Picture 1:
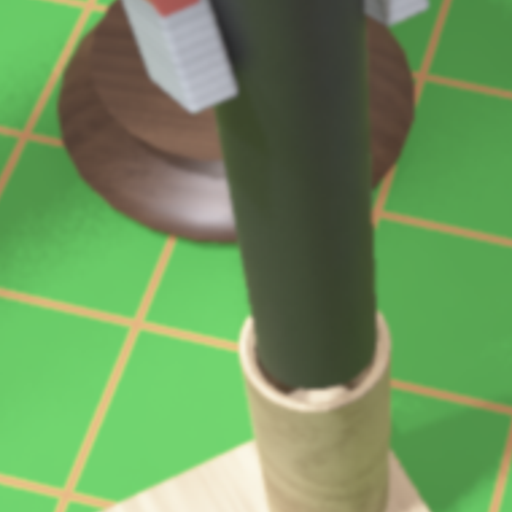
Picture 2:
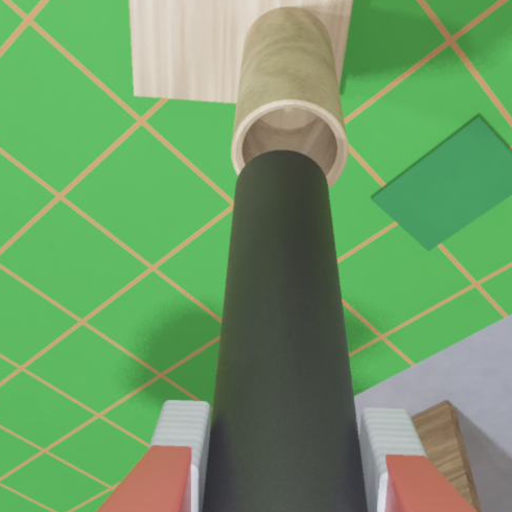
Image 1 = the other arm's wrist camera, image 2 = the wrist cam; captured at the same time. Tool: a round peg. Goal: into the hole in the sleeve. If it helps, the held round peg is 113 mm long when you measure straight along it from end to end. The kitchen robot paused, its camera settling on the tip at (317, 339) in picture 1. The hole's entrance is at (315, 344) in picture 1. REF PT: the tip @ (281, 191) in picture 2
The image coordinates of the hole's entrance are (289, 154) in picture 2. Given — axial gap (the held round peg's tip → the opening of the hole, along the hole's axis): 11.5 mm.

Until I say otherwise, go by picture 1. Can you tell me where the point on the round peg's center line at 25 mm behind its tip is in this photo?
(309, 268)

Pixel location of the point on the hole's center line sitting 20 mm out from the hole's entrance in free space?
(311, 294)

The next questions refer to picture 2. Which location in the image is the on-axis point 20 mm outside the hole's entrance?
(290, 192)

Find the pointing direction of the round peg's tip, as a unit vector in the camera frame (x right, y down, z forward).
[0.03, -0.60, 0.80]

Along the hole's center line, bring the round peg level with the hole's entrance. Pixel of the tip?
(281, 170)

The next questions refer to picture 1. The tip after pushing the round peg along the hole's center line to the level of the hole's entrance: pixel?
(319, 366)

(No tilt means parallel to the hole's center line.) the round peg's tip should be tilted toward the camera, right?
no

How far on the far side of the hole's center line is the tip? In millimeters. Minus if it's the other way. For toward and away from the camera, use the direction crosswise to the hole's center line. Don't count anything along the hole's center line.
-5.8

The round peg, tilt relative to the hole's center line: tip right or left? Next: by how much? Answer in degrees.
0.9° right

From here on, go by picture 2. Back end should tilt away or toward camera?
away
